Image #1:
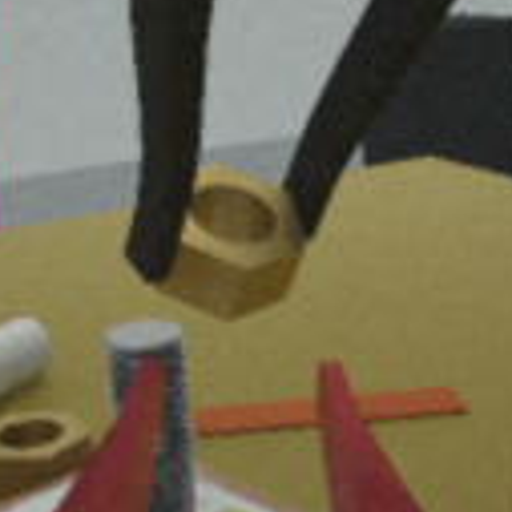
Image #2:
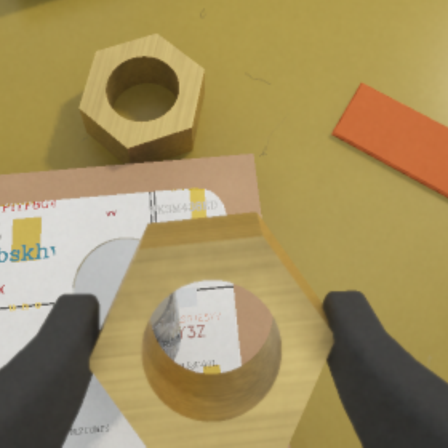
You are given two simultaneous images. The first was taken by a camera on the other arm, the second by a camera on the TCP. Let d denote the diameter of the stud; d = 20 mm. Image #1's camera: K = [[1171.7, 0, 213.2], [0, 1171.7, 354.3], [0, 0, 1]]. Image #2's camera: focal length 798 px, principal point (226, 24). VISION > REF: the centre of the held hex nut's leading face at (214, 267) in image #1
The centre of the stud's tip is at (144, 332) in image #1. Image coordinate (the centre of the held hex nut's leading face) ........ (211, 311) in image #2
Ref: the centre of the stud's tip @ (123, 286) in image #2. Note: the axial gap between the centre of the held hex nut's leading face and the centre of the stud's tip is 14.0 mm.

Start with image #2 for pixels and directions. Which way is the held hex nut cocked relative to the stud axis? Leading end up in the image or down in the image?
up
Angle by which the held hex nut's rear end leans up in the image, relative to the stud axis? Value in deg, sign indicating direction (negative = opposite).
-31
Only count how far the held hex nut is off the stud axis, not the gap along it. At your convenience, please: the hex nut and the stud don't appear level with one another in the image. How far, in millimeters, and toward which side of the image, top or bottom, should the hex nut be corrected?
Toward the top, 7.3 mm
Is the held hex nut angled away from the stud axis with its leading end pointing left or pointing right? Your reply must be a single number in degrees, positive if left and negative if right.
0
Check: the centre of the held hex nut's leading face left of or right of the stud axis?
right
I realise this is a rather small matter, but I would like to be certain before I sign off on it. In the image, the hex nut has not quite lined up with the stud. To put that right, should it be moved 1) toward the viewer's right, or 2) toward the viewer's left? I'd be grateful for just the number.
2
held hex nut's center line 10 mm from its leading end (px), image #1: (225, 236)
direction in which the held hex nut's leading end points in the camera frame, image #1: [-0.24, 0.67, 0.70]
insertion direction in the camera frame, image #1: [0.06, 0.93, 0.35]
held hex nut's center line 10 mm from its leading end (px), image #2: (211, 333)
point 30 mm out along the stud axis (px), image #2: (106, 240)
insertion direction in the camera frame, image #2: [-0.02, 0.52, 0.85]
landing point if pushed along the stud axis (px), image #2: (211, 328)
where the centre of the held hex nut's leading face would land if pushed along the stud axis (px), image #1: (218, 323)
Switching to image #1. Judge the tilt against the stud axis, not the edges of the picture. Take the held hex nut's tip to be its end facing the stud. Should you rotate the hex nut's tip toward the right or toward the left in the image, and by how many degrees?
Toward the right, 16°
